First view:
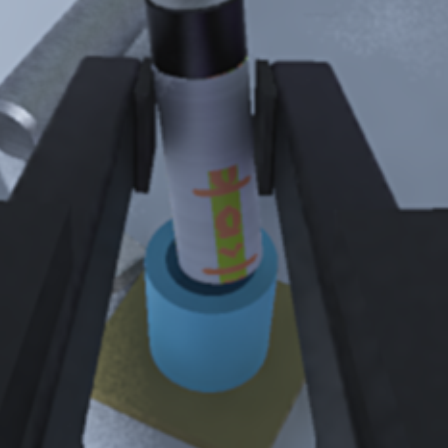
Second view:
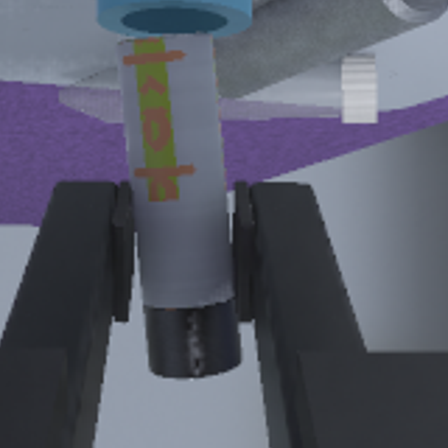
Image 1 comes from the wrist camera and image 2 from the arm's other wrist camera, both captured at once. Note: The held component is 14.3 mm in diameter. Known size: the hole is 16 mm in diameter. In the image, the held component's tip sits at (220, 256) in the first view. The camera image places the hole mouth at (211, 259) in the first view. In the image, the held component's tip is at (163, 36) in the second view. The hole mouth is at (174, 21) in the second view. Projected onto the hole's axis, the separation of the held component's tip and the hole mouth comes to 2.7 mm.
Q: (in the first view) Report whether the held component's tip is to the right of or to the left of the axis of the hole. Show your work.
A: Tip at (220, 256), hole at (211, 259)
Gap along the axis ≈ 2.7 mm
Pushed straight in, it lands at (220, 266)
Its miss has a component of 9.1 px to the right
Scale that way ≈ 5.79 px/mm
Offset = 9.1 / 5.79 = 1.6 mm
Answer: Right

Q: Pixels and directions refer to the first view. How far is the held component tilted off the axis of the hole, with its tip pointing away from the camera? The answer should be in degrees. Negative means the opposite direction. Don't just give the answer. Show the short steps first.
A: If it were straight, the held component would be seen about 37° from end-on
It's seen about 49° from end-on
Its rear end leans 49 - 37 = 12° further from the camera, so its tip points nearer to the camera
Answer: -12

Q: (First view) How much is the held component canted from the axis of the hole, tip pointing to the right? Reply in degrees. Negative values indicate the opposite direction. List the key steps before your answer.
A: Tip at (220, 256)
30 mm back along its center line: (205, 109)
If it were straight, that would be at (225, 134)
The difference has a component of 22.0 px to the left
At about 6.69 px/mm, that's 22.0 / 6.69 = 3.3 mm
Its rear end leans asin(3.3 / 30) = 6° that way, so its tip points to the right
Answer: 6

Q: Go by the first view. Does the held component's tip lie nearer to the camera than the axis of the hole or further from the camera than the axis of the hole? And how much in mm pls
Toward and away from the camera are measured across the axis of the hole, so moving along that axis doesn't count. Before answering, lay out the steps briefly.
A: The first view: tip at (220, 256), hole at (211, 259)
The second view: tip at (163, 36), hole at (174, 21)
Let g be the gap along the axis, d the offset away from the first view's camera, and s the offset to the right in the first view
s ≈ 1.6 mm
In the first view it looks 0.4 mm out along the axis: 0.6 g + 0.8 d - 0.01 s = 0.4
In the second view it looks 2.2 mm out along the axis: 0.97 g + 0.25 d = 2.2
Solving: g = 2.6 mm, d = -1.5 mm
Answer: 1.5 mm nearer
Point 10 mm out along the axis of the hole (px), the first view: (212, 223)
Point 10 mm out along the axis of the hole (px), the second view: (173, 88)
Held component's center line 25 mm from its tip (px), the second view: (180, 204)
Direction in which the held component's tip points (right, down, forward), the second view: [-0.10, -0.99, -0.11]
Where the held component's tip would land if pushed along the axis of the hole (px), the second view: (163, 19)

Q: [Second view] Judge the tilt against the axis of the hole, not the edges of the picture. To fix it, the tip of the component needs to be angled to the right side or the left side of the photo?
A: It needs to be angled to the right side.

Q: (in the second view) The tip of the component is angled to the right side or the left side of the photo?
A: It is angled to the left side.
